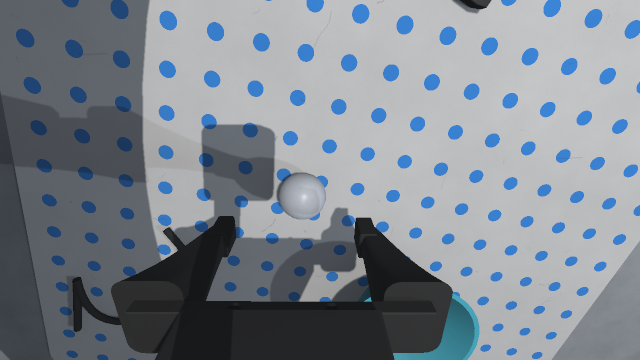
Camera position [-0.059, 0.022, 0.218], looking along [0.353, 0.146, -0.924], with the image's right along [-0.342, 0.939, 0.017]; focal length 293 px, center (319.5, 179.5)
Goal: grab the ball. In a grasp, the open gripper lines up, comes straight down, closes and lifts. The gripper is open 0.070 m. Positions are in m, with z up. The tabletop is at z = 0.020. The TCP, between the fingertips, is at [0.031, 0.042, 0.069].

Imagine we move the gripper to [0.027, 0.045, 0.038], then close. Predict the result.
It's held firmly, and lifts cleanly.

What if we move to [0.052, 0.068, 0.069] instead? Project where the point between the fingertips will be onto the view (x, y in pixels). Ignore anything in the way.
[323, 265]

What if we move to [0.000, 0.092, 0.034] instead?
[381, 185]

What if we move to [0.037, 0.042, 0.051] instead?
[294, 220]

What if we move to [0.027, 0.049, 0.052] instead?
[308, 211]

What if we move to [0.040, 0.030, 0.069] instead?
[270, 233]

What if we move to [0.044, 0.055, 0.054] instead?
[309, 237]

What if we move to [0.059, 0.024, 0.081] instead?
[248, 269]
